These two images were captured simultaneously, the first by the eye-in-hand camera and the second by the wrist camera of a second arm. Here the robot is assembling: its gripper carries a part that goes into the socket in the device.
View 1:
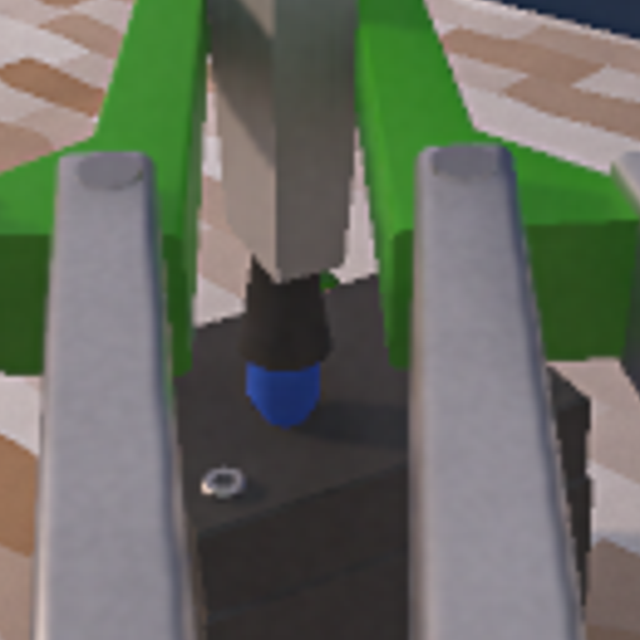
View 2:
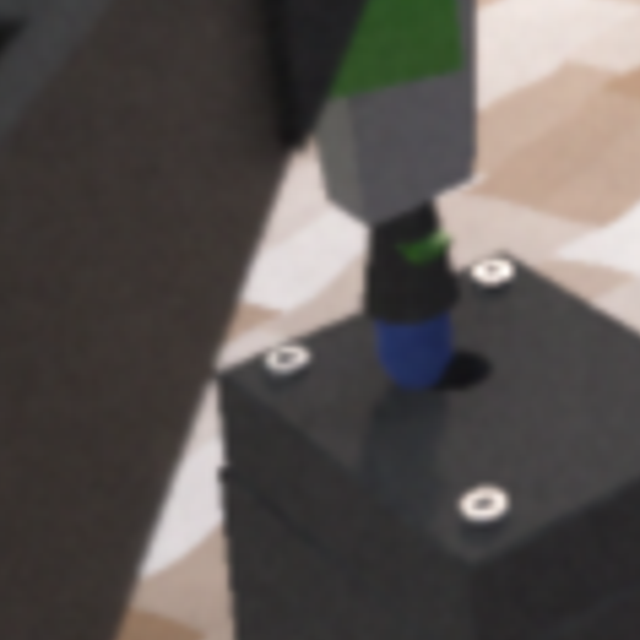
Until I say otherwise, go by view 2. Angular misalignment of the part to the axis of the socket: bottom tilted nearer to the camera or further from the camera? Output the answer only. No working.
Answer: further
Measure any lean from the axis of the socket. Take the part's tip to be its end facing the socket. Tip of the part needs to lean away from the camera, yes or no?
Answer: No
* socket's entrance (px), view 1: [286, 395]
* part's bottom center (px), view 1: [285, 413]
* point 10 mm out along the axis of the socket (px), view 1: [280, 321]
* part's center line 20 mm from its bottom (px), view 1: [283, 260]
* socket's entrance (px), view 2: [454, 370]
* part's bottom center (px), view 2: [418, 374]
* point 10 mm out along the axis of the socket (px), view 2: [449, 285]
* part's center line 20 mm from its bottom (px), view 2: [402, 207]
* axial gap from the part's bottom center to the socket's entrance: 0 mm
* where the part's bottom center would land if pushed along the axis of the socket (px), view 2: [418, 376]
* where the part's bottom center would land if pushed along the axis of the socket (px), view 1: [285, 415]
